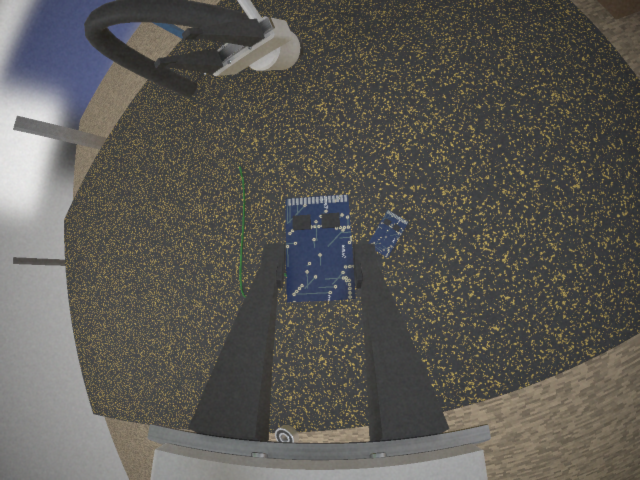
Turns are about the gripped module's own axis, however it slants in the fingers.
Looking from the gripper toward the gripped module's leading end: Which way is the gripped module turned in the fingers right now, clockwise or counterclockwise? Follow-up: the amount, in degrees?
Counterclockwise, 4 degrees
